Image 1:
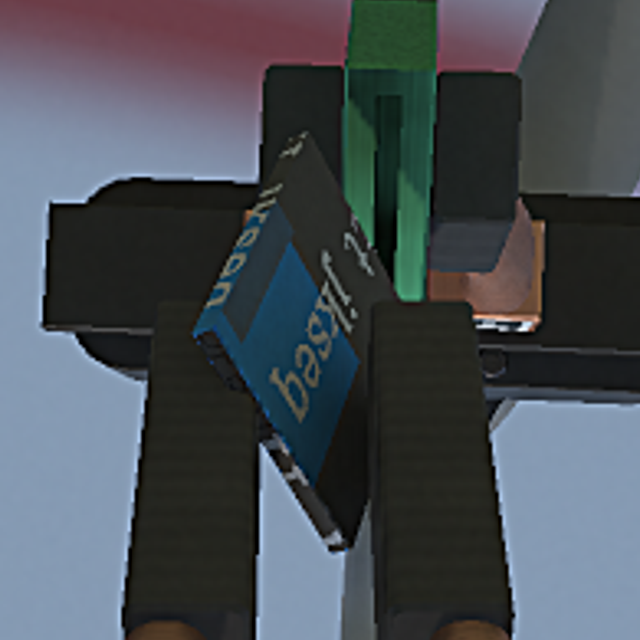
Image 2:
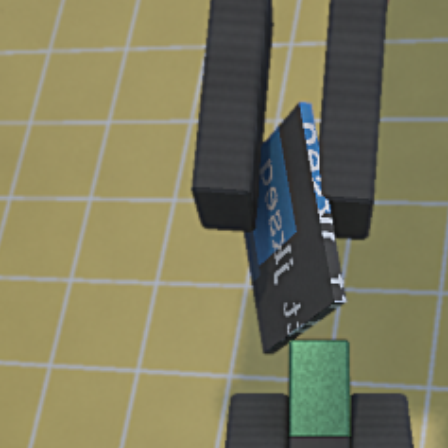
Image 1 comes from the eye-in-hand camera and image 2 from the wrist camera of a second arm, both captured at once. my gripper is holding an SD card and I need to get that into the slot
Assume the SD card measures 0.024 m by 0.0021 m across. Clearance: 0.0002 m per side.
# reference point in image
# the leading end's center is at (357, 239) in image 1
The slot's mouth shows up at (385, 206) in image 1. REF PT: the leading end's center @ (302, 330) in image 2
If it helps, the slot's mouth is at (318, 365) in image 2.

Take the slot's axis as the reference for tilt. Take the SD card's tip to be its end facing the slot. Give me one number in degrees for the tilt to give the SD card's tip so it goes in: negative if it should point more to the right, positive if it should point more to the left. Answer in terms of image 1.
+9°

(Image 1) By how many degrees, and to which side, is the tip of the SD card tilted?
9° to the right

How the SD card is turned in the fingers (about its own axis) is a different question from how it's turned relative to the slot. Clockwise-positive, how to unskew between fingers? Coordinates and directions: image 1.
+28°

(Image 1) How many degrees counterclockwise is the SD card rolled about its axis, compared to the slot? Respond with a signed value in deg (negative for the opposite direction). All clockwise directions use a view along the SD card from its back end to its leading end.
28

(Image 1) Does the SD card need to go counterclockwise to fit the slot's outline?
No
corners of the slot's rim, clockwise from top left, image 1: (376, 94), (402, 95), (393, 308), (370, 307)
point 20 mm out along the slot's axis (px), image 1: (377, 326)
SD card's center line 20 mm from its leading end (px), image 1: (309, 360)
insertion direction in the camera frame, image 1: [0.07, -0.61, 0.79]
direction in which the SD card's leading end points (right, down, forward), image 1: [0.23, -0.59, 0.77]
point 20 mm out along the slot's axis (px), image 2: (318, 242)
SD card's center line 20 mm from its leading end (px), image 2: (282, 210)
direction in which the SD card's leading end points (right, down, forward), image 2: [0.16, 0.97, -0.18]
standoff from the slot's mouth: 5.7 mm
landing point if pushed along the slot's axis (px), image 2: (302, 365)
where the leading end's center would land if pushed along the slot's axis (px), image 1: (360, 207)
